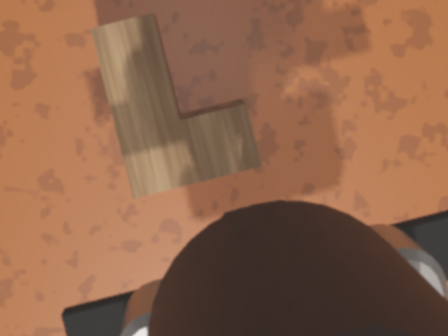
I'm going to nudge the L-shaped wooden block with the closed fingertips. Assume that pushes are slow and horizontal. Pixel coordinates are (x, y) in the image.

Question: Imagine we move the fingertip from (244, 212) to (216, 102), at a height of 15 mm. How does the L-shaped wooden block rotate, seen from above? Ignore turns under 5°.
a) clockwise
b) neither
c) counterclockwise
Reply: c
